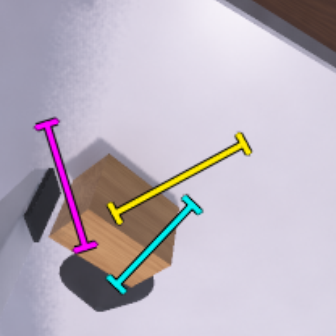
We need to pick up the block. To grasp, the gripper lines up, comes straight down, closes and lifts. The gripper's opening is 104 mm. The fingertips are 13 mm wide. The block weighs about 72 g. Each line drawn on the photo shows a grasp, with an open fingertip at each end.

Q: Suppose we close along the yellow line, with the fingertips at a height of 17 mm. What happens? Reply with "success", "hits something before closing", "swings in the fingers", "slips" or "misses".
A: hits something before closing
